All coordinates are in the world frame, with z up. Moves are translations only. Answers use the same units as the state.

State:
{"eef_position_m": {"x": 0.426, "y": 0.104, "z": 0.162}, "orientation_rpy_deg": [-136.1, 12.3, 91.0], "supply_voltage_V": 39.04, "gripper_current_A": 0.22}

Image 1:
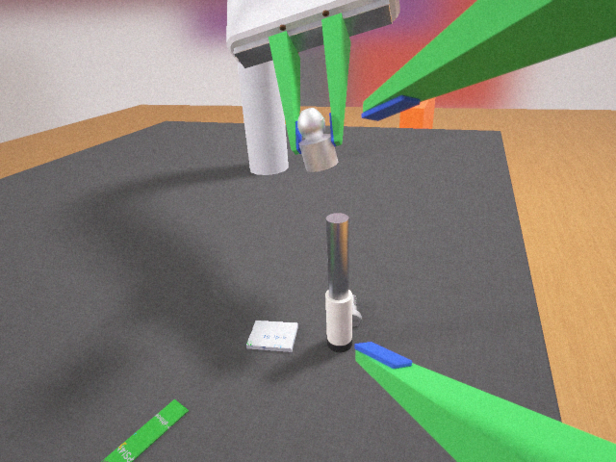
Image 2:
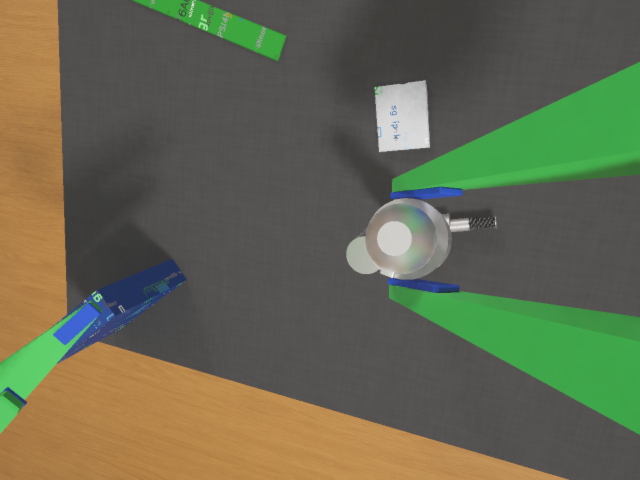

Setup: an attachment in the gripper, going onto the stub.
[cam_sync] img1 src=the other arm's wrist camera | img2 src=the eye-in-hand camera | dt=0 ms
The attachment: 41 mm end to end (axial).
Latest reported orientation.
[-136.1, 12.3, 91.0]
